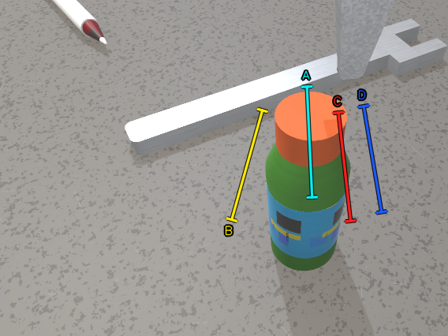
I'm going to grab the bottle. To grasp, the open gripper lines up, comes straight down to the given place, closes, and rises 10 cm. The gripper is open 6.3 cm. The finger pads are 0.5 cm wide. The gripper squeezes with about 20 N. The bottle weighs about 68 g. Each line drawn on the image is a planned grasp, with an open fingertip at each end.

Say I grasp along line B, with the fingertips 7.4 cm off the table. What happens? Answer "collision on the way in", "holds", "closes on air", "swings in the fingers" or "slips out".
closes on air
